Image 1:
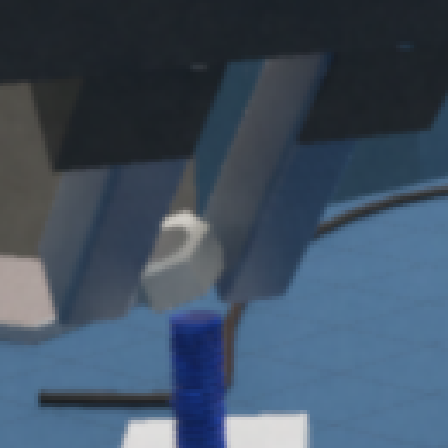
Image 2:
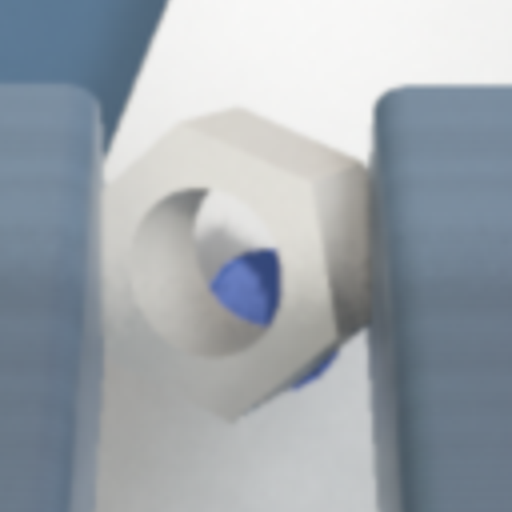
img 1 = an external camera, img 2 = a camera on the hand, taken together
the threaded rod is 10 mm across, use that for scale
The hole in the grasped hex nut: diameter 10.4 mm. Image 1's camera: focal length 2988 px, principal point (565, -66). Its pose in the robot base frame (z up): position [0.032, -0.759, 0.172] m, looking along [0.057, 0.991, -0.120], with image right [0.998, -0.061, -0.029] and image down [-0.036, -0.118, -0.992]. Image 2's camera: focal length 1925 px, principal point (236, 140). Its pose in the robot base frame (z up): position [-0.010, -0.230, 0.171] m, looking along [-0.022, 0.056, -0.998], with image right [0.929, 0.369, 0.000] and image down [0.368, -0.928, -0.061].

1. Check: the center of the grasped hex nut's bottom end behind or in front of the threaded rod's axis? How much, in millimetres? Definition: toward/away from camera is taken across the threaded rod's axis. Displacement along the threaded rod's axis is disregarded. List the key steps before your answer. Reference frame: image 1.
Leading end at (181, 280), threaded rod at (195, 316)
Gap along the axis ≈ 5.6 mm
Pushed straight on, it lands at (183, 311)
Its miss has a component of 5.9 px away from the viewer
Scale that way ≈ 1.34 px/mm
Offset = 5.9 / 1.34 = 4.4 mm
Answer: 4.4 mm behind
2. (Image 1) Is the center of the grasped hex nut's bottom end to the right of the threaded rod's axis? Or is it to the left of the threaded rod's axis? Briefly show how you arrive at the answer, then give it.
Leading end at (181, 280), threaded rod at (195, 316)
Gap along the axis ≈ 5.6 mm
Pushed straight on, it lands at (183, 311)
Its miss has a component of 11.6 px to the left
Scale that way ≈ 5.62 px/mm
Offset = 11.6 / 5.62 = 2.1 mm
Answer: left
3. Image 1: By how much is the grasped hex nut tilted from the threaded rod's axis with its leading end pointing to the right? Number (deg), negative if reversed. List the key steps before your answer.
Leading end at (181, 280)
10 mm back along its center line: (158, 238)
If it were straight, that would be at (179, 226)
The difference has a component of 21.0 px to the left
At about 5.64 px/mm, that's 21.0 / 5.64 = 3.7 mm
Its back end leans asin(3.7 / 10) = 22° that way, so its leading end points to the right
Answer: 22
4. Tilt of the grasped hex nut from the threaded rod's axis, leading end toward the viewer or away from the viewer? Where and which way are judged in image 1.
away
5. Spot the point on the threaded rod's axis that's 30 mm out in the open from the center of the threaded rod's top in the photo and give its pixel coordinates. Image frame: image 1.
(187, 151)
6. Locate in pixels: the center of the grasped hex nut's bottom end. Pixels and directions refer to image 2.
(266, 247)
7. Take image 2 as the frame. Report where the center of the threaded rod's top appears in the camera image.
(274, 320)
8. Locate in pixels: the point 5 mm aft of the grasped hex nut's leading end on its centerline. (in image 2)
(230, 262)
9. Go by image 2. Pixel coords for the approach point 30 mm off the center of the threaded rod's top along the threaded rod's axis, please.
(286, 339)
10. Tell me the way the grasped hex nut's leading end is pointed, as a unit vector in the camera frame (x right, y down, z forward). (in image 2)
[0.45, -0.14, 0.88]
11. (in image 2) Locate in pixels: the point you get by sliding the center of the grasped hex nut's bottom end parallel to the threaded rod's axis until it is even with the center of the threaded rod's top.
(264, 247)
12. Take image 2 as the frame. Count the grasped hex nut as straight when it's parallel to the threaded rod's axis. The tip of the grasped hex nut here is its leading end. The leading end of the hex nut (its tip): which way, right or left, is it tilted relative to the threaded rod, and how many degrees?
Right, 27°
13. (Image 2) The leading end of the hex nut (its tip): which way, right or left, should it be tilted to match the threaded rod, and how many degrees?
Left, 27°
